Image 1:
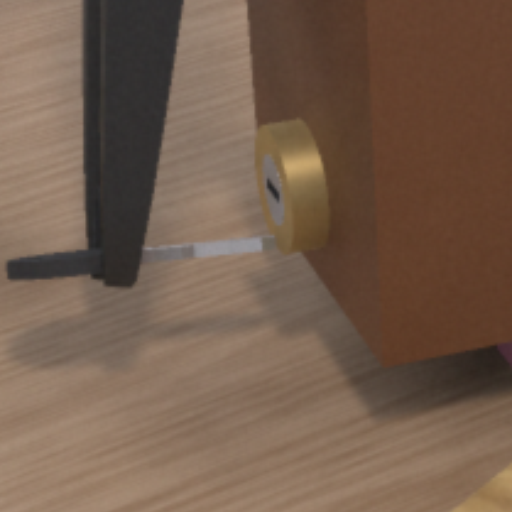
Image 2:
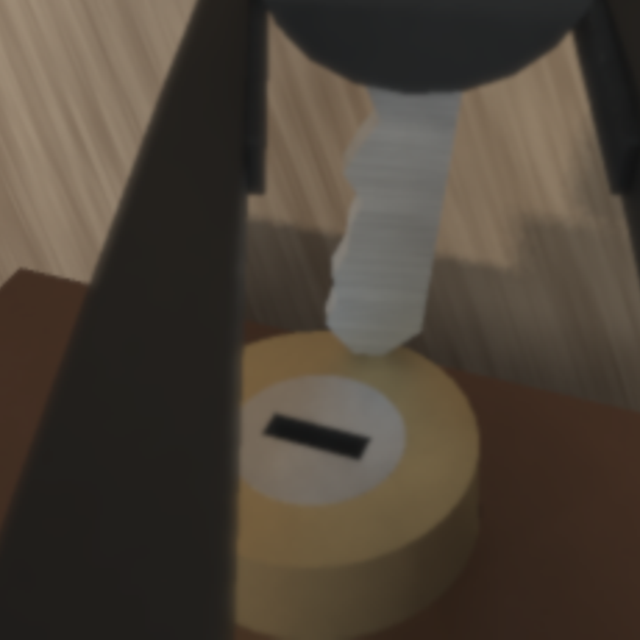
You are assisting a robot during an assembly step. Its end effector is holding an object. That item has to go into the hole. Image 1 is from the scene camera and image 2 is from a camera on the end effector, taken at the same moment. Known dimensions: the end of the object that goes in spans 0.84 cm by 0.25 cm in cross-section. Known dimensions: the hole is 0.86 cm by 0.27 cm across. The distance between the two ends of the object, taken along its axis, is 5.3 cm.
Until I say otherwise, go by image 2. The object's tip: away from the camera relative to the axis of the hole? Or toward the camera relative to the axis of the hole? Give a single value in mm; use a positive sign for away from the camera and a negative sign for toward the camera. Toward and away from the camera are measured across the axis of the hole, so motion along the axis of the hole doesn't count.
10.5
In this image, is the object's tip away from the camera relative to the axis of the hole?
yes
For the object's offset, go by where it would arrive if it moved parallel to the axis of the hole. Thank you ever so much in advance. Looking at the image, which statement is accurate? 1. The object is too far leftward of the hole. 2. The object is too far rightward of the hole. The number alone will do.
2
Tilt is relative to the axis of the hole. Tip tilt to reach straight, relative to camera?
4° toward the camera.
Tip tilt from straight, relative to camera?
4° away from the camera.
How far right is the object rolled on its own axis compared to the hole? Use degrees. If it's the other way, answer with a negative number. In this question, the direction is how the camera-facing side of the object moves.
23
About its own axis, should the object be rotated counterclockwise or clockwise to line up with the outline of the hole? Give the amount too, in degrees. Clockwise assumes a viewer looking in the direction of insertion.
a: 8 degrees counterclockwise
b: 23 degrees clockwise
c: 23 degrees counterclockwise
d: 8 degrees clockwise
b
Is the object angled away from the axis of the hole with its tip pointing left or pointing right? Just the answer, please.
left
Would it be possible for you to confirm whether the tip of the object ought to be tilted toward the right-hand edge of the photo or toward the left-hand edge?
It ought to be tilted toward the right-hand edge.
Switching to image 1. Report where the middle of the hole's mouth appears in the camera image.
(273, 190)
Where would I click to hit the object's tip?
(274, 242)
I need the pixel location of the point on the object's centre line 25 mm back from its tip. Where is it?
(150, 255)
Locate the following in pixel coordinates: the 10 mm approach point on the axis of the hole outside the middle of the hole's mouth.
(224, 199)
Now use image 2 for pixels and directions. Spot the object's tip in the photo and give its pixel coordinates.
(367, 343)
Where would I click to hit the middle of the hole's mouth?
(316, 436)
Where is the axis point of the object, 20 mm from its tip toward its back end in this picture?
(395, 158)
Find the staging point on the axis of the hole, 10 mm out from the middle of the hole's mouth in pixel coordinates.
(309, 337)
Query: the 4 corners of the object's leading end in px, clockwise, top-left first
(353, 332), (381, 334), (382, 355), (353, 353)
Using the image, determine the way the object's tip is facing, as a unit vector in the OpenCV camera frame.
[-0.08, 0.88, 0.47]
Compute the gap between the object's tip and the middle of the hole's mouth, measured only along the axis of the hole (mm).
0.4
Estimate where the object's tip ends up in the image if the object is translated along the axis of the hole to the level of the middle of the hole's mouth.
(367, 347)
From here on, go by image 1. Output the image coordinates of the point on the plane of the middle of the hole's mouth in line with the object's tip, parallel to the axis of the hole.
(276, 241)
